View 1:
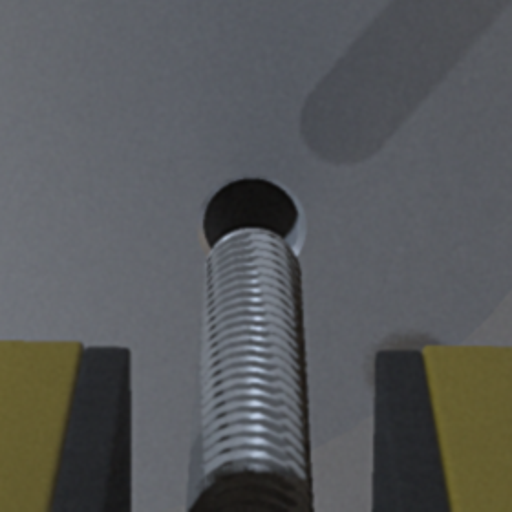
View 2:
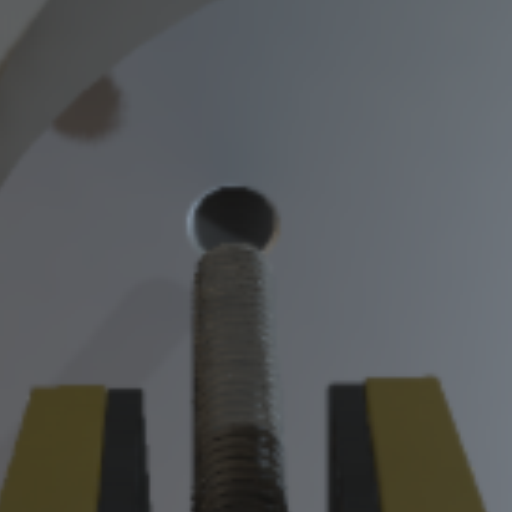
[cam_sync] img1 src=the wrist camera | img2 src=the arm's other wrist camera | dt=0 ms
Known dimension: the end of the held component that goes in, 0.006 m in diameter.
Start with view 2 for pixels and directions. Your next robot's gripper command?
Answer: It's lined up and straight, so push it straight in.
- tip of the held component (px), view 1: (252, 272)
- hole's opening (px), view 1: (251, 226)
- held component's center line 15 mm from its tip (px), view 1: (251, 391)
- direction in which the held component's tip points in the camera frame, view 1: [0.01, -0.16, 0.99]
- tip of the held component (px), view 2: (233, 276)
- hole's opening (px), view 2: (233, 226)
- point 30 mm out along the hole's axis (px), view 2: (240, 459)
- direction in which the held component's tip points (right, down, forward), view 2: [-0.02, -0.66, 0.75]
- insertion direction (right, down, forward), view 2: [-0.02, -0.66, 0.75]
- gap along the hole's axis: 7 mm
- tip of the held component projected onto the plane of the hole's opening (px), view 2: (232, 227)
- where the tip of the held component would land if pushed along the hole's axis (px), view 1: (252, 225)
